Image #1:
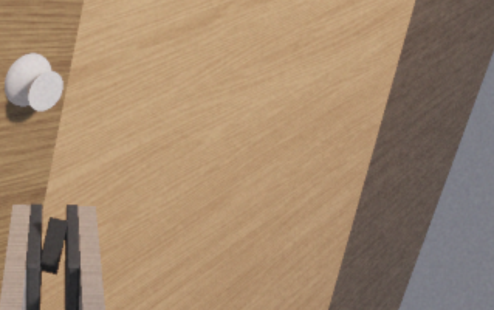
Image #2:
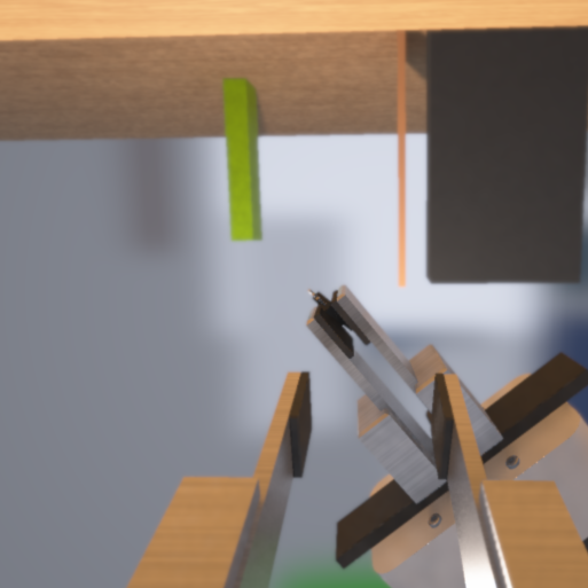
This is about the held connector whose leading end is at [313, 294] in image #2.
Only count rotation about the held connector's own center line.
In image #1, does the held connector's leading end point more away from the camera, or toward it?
away

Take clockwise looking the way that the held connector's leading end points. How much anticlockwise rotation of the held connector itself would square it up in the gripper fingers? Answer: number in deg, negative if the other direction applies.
11.7

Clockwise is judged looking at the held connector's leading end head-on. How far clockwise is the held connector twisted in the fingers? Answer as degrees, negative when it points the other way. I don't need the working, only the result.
-11.7
